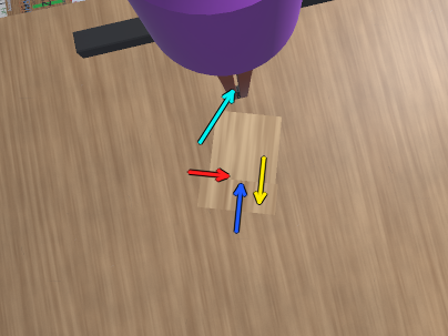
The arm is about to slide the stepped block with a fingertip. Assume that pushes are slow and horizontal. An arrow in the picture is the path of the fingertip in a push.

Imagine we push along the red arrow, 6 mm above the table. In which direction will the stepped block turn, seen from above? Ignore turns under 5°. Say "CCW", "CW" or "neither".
neither
